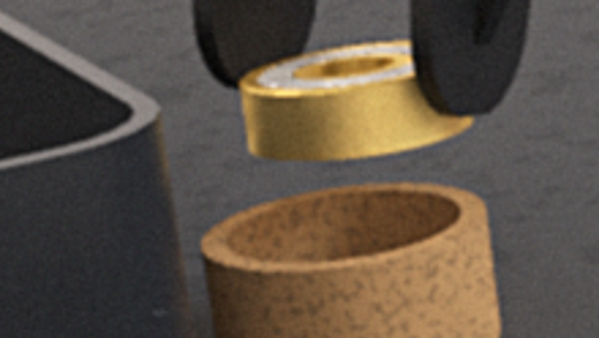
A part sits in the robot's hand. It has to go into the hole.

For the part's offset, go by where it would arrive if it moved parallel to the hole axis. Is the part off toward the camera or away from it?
away

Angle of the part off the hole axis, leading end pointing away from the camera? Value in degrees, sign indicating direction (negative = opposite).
-3.0

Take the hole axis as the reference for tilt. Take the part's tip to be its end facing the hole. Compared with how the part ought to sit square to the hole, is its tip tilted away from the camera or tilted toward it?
Toward it

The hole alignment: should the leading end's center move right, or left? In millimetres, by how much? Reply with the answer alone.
3.4 mm left

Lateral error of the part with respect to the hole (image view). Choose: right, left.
Right

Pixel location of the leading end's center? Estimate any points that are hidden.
(361, 133)

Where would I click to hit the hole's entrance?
(343, 225)

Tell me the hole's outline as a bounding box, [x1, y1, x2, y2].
[225, 190, 461, 263]

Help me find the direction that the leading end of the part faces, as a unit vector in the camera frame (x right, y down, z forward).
[0.13, 0.96, 0.24]

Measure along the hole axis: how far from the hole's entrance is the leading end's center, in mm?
7.5 mm

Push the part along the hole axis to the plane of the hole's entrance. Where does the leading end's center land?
(369, 196)

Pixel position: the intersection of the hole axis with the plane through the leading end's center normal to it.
(334, 160)
